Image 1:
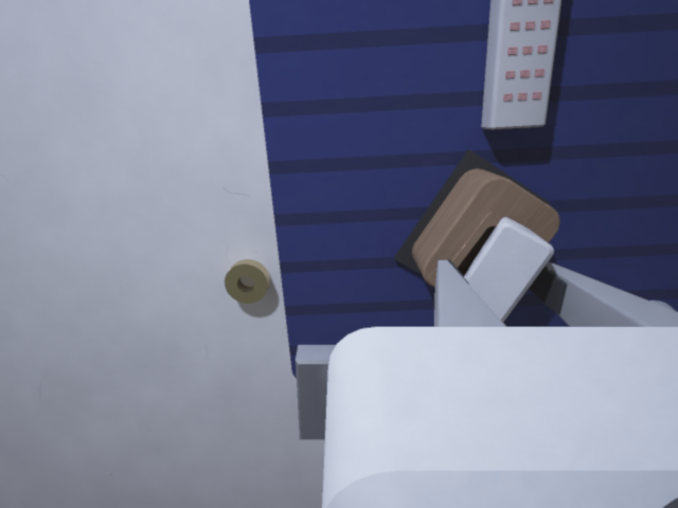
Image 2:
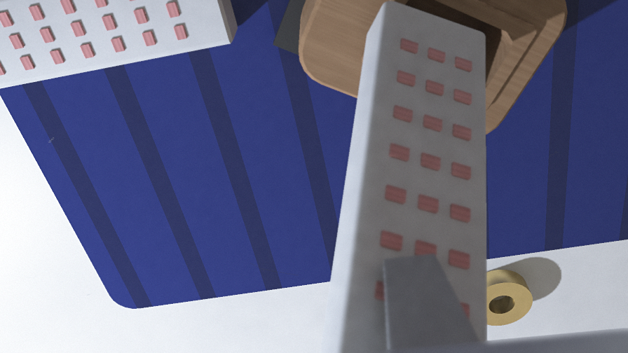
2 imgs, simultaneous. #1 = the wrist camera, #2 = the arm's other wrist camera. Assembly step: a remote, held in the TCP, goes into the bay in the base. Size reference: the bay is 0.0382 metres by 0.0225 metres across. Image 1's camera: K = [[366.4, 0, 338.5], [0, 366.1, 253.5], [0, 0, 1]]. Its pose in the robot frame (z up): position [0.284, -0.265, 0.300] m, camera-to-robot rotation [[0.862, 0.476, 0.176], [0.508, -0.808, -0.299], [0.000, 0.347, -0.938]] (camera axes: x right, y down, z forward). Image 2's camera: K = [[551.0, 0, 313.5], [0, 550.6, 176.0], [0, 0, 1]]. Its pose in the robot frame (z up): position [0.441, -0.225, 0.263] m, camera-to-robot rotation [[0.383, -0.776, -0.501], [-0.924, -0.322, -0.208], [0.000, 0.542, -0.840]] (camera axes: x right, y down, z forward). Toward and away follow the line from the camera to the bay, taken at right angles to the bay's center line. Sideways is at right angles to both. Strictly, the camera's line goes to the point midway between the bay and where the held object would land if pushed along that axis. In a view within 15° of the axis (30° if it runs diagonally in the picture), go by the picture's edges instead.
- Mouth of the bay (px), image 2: (448, 46)
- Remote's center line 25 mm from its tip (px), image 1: (501, 252)
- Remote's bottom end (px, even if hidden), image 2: (425, 34)
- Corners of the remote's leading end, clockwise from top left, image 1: (504, 218), (529, 231), (498, 276), (475, 262)
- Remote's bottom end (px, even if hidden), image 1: (501, 247)

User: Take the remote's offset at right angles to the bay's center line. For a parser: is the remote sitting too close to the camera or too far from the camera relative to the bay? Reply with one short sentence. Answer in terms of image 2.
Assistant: It is too close to the camera.

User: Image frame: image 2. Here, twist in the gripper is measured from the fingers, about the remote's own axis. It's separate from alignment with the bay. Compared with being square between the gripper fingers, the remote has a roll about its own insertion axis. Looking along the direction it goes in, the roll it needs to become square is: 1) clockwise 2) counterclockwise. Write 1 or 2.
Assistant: 2

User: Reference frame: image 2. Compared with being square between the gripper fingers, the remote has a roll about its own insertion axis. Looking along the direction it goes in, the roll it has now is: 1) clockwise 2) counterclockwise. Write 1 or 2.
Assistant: 1
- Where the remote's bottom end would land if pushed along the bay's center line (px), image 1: (498, 245)

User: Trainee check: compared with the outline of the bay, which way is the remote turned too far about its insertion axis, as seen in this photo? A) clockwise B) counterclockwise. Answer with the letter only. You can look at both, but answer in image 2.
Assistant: B

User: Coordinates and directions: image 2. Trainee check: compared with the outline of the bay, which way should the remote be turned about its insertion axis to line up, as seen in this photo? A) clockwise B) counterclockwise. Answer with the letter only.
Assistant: A

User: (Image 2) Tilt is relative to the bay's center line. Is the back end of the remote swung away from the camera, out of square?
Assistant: Yes
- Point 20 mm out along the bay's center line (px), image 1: (499, 270)
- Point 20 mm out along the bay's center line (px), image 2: (462, 70)
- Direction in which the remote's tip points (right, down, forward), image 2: [0.15, -0.85, 0.51]
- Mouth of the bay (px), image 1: (486, 257)
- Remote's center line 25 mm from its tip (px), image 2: (420, 95)
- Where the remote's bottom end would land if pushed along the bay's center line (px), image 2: (422, 30)
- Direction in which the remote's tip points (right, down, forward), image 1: [0.41, -0.11, 0.91]

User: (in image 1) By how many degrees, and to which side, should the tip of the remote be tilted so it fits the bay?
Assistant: 24° to the left

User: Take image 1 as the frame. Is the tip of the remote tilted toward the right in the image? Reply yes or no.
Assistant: yes
